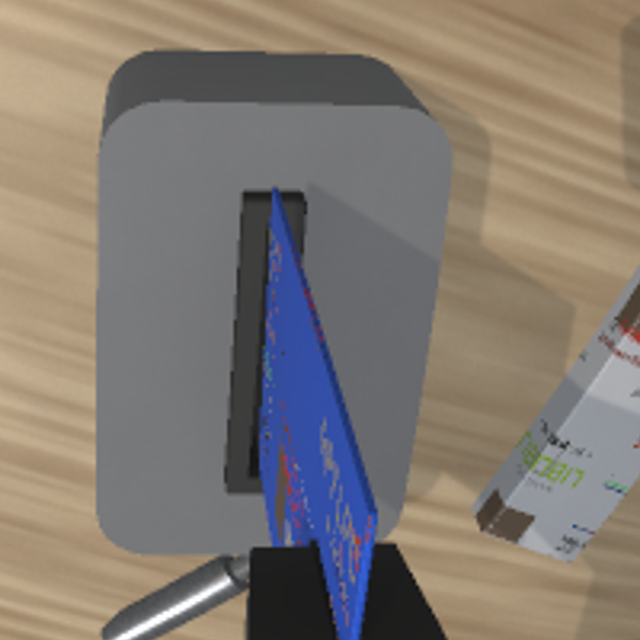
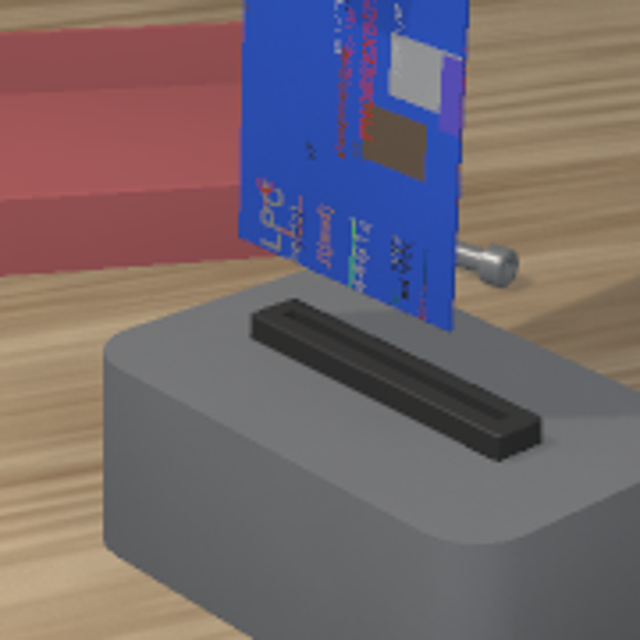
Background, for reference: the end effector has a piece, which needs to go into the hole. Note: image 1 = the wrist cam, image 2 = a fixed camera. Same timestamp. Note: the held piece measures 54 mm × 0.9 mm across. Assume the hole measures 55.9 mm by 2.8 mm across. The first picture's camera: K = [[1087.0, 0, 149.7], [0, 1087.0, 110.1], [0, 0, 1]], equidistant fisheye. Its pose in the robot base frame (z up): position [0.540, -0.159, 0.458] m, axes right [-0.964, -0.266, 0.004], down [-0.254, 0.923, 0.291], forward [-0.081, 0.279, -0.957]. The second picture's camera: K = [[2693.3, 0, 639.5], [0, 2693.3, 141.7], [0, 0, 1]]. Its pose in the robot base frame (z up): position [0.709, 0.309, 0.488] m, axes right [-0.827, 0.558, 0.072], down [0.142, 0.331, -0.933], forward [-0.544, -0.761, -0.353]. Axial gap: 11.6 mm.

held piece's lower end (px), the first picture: (268, 332)
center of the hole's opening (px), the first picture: (264, 359)
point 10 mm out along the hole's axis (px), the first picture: (270, 386)
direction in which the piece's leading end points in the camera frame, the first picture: [0.00, -0.29, 0.96]
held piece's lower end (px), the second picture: (342, 283)
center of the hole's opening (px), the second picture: (392, 363)
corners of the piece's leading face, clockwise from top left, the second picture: (243, 240), (247, 239), (446, 328), (443, 330)
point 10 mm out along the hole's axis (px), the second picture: (394, 311)
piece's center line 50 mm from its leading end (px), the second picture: (351, 16)
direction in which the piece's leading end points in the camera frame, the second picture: [-0.07, 0.93, 0.35]
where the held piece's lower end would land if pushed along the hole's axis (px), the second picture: (339, 342)
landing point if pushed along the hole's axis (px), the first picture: (261, 302)
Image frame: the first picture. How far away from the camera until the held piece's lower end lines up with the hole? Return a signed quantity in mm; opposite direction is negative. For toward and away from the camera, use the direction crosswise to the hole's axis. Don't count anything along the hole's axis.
12.1
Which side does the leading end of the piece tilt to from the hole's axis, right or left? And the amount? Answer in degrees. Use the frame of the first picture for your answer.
0 degrees
